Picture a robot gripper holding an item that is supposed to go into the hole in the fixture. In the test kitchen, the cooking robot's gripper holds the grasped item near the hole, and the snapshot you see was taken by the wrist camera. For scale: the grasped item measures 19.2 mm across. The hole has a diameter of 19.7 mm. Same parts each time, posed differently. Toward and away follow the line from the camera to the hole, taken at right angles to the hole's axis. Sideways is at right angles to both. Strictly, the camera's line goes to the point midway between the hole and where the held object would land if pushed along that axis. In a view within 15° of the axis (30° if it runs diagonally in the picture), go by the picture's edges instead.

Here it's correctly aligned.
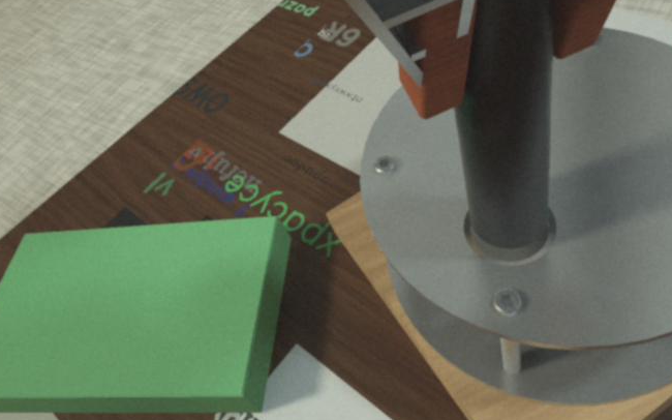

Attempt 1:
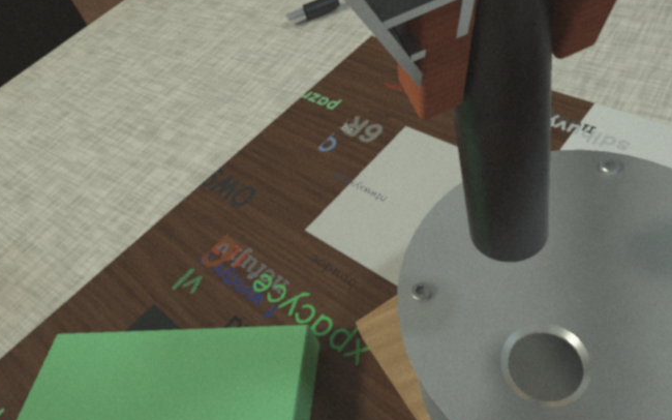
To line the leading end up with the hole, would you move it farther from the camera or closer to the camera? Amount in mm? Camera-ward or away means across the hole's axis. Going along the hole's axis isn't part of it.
16.3 mm closer
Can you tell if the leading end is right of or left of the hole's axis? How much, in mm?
8.2 mm left
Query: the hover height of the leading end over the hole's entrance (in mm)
37.4

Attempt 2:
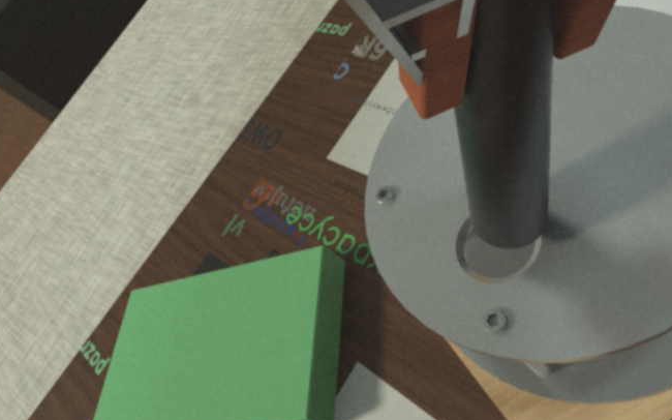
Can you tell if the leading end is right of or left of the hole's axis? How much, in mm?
6.3 mm right
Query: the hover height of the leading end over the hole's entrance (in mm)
7.2

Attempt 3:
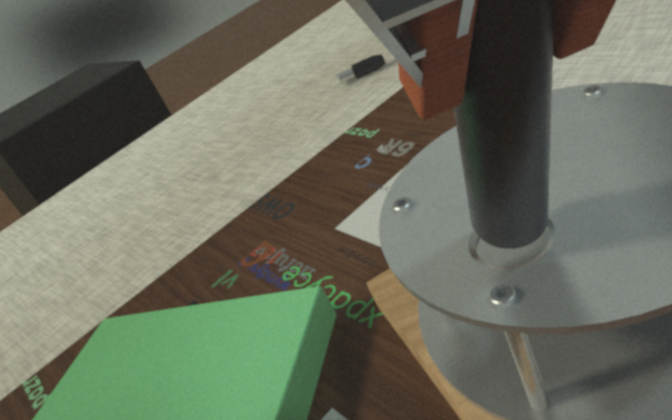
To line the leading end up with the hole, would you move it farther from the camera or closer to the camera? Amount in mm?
4.1 mm farther
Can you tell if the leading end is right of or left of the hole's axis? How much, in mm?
1.1 mm right
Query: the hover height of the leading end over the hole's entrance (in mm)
10.3

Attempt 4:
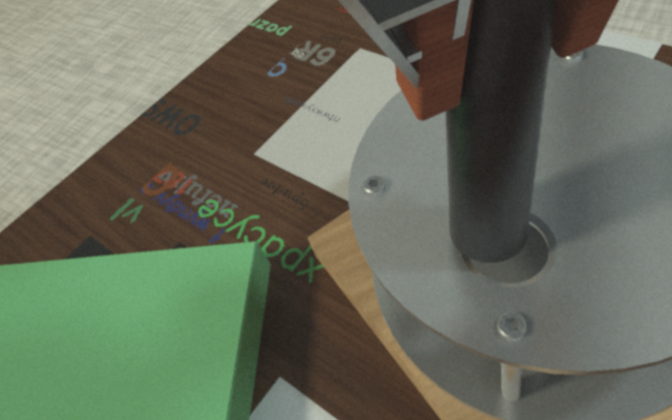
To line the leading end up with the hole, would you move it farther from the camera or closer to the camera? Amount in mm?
2.4 mm closer
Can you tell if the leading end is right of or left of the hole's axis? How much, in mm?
4.7 mm left
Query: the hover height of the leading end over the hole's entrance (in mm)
3.1

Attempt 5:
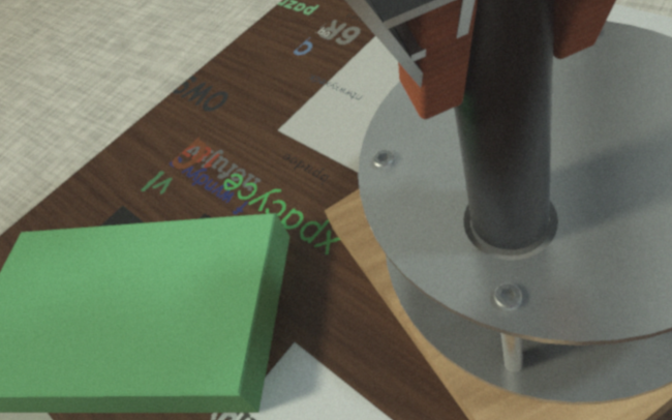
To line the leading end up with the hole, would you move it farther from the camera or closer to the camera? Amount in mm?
0.1 mm closer
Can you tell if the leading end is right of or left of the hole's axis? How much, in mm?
0.0 mm
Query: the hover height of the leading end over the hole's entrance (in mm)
1.2

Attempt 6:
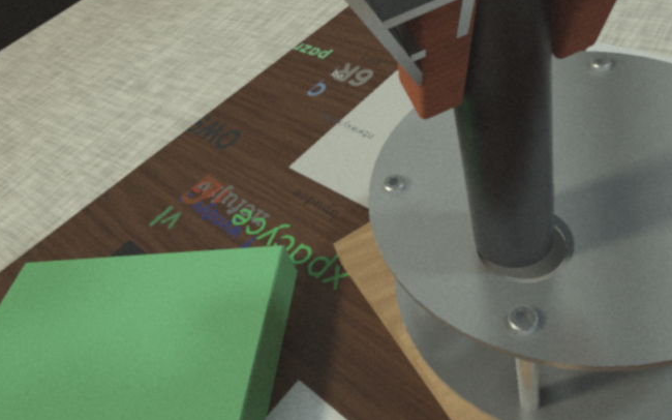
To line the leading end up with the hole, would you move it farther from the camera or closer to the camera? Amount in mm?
0.8 mm closer
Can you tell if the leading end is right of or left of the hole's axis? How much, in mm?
2.4 mm left
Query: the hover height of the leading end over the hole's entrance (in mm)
1.8

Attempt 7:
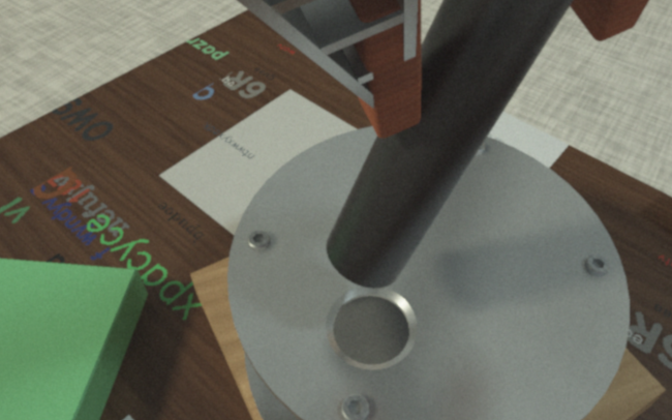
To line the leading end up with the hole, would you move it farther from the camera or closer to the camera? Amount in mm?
6.4 mm closer
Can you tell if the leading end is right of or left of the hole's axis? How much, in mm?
2.9 mm left
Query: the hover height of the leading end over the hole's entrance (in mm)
21.4
